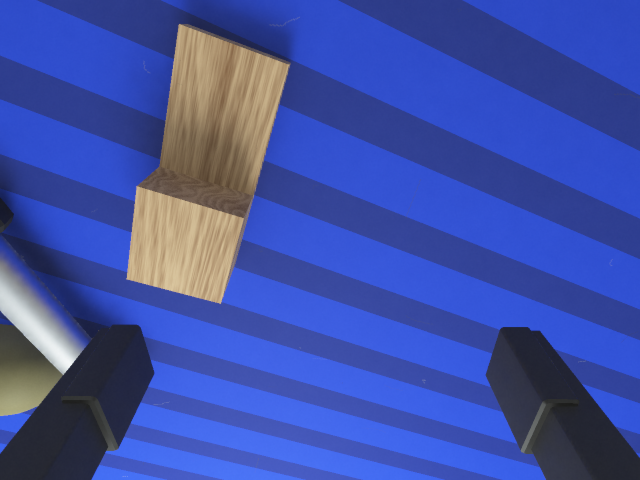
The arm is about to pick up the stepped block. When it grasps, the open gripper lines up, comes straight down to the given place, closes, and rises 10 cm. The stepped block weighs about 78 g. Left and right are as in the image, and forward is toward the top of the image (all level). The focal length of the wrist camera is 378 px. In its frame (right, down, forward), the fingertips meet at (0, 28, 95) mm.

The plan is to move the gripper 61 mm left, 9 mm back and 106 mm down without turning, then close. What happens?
It's held firmly, and lifts cleanly.

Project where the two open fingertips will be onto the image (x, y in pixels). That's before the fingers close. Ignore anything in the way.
(115, 206) and (285, 207)

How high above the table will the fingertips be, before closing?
18 mm
